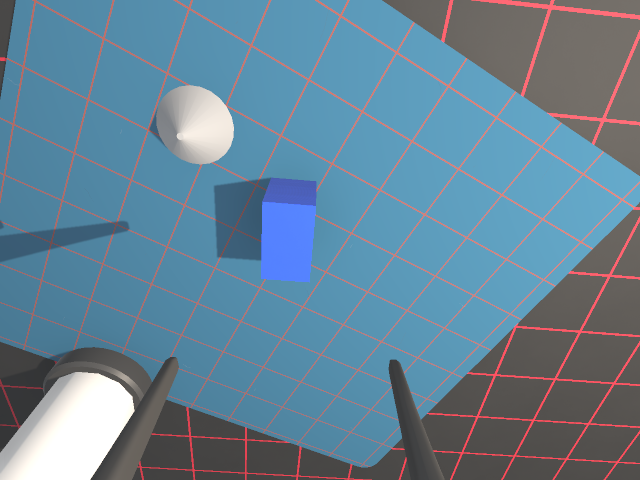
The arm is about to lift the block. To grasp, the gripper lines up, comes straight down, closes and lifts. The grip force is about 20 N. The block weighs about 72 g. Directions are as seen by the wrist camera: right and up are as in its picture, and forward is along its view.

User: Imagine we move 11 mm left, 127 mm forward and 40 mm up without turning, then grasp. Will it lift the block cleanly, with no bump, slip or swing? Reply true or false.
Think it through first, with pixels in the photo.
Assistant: Open fingertips: [234, 236] and [336, 238]
Their height above the table: 36 mm
Way in: clear.
The fingers overlap it by 10 mm from their tips.
Width at the pads: 31 mm
Once gripped, the pads press on it head-on.
Weight: about 72 g
Center of mass: [289, 228], 0 mm horizontally from the middle of where it's gripped
The pads can hold that.
Answer: true

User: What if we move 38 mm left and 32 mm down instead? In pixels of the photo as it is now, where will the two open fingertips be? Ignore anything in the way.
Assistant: [56, 465] and [267, 466]

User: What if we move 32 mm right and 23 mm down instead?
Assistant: [281, 435] and [491, 437]

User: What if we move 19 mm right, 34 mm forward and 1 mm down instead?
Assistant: [257, 336] and [420, 338]
